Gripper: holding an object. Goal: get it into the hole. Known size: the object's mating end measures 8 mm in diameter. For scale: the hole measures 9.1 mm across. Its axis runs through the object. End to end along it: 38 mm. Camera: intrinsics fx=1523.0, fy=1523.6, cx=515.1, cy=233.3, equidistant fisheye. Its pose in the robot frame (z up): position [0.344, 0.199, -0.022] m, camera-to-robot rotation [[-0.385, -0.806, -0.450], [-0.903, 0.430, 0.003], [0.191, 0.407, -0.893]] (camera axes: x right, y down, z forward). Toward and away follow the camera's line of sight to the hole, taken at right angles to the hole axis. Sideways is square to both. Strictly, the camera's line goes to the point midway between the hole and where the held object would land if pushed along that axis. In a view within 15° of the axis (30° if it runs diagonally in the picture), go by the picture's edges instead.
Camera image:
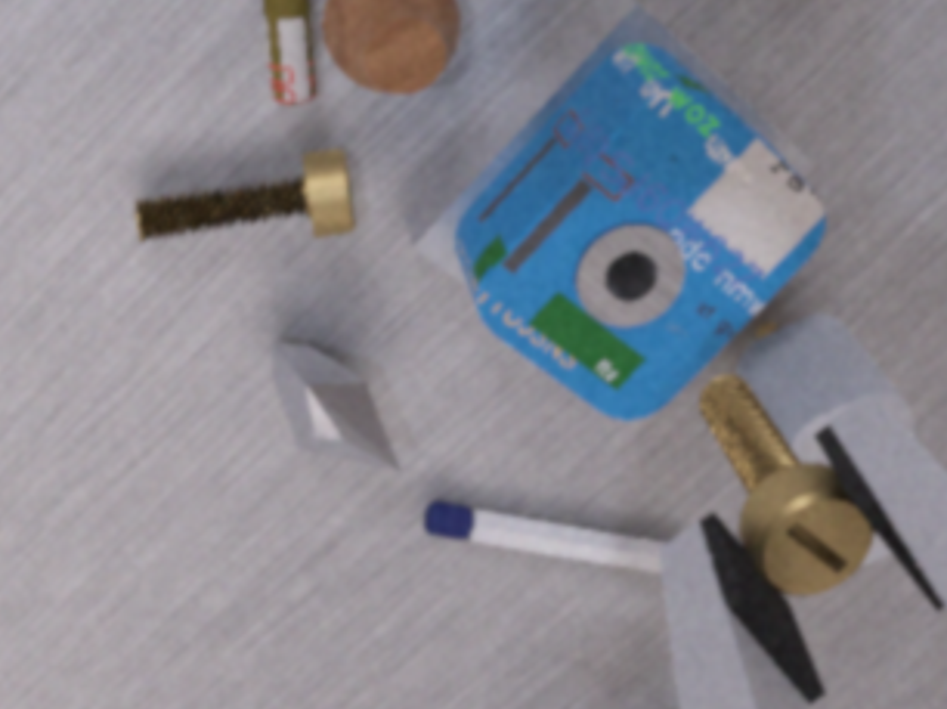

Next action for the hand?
Shift the object 2.5 mm left. Then push it straight in.
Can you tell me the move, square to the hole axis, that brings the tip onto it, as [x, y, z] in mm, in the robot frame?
[-0.1, 2.5, 0.0]
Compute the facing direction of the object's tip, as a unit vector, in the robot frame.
[-0.03, 0.00, -1.00]
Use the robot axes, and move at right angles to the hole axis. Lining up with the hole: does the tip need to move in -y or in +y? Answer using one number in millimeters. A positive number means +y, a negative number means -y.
2.5
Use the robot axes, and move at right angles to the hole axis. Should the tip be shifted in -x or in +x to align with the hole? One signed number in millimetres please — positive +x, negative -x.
-0.1
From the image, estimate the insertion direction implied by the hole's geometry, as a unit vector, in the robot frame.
[0.00, 0.00, -1.00]
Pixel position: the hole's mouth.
[631, 276]
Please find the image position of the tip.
[724, 398]
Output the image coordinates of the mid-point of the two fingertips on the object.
[801, 520]
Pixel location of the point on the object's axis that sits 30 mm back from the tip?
[796, 513]
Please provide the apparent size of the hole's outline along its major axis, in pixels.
56 px
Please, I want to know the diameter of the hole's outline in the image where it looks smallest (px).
48 px
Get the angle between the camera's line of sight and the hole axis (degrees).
30 degrees
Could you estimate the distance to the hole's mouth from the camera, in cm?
24.8 cm
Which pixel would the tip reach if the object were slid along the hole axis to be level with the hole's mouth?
[645, 269]
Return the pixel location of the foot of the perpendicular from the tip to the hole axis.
[708, 406]
